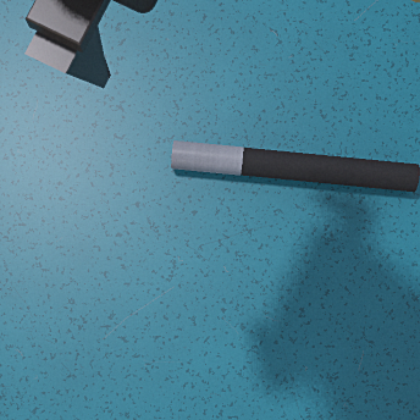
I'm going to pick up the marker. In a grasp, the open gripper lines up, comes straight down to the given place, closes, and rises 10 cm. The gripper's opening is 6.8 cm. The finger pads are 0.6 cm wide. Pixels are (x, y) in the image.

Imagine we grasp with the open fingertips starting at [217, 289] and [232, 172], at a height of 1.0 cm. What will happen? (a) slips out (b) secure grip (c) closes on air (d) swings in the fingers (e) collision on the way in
e
